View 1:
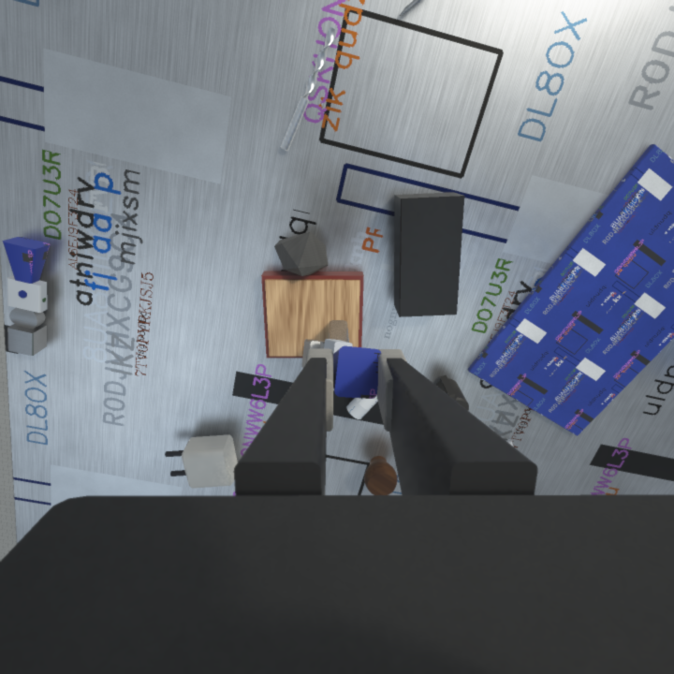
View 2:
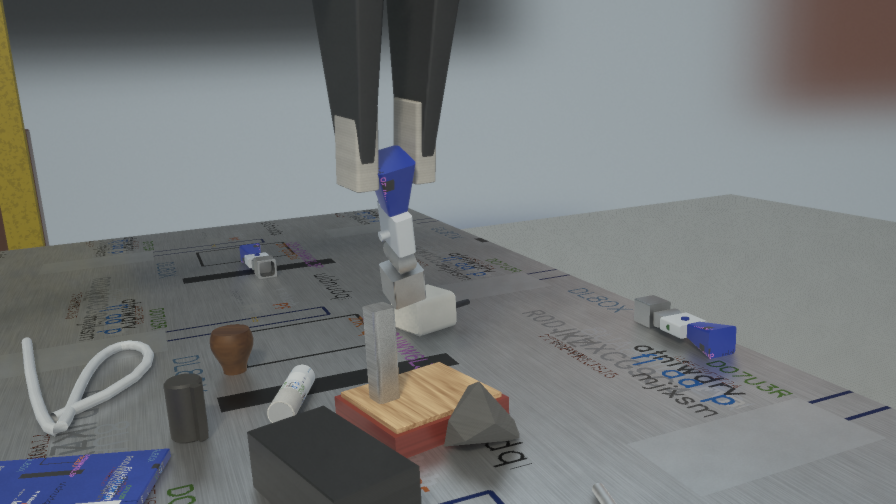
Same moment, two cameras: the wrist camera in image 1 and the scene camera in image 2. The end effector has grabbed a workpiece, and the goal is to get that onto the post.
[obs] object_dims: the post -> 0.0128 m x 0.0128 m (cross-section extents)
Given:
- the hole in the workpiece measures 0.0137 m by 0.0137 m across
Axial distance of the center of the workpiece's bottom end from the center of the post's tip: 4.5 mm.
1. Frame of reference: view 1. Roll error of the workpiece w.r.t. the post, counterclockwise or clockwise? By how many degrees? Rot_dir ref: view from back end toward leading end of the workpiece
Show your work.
Across its leading end, its midline runs from [315, 369] to [319, 340]
Matched to the post, that would run from [318, 369] to [316, 340]
So it's rolled about 9° clockwise
So: 9 deg clockwise
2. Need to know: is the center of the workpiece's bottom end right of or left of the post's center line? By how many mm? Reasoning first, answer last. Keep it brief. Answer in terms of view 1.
Leading end at [317, 354], post at [339, 358]
Gap along the axis ≈ 4.5 mm
Pushed straight on, it lands at [317, 351]
Its miss has a component of 21.7 px left
Scale that way ≈ 1.71 px/mm
Offset = 21.7 / 1.71 = 12.7 mm
So: 12.7 mm left
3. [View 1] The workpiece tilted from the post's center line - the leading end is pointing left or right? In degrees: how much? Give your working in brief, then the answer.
Leading end at [317, 354]
50 mm back along its center line: [340, 364]
If it were straight, that would be at [314, 399]
The difference has a component of 25.7 px right
At about 2.14 px/mm, that's 25.7 / 2.14 = 12.0 mm
Its back end leans asin(12.0 / 50) = 14° that way, so its leading end points left
So: 14 deg left
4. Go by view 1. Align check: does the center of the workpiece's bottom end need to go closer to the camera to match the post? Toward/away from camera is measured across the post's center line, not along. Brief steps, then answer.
View 1: leading end at [317, 354], post at [339, 358]
View 2: leading end at [404, 295], post at [378, 306]
Let g be the gap along the axis, d the offset away from view 1's camera, and s the offset to the right in view 1
s ≈ -12.7 mm
In view 1 it looks -2.8 mm out along the axis: 0.43 g + 0.9 d + 0.05 s = -2.8
In view 2 it looks 4.9 mm out along the axis: 0.96 g + 0.26 d - 0.14 s = 4.9
Solving: g = 4.5 mm, d = -4.5 mm
So: no
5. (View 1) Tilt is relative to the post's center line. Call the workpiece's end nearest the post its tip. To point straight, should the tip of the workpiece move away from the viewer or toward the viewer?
toward
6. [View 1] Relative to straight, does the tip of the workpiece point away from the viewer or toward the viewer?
away
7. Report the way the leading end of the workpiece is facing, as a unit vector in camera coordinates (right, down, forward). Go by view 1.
[-0.26, -0.05, 0.96]
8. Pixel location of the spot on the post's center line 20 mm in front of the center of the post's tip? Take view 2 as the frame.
[375, 267]
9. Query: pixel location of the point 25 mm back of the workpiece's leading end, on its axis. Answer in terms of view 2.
[399, 255]
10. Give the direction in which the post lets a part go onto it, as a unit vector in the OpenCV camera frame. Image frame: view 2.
[0.05, 0.97, 0.23]
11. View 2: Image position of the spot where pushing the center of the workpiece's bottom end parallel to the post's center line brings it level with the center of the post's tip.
[405, 303]
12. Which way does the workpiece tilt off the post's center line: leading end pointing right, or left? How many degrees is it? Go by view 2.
3 deg right
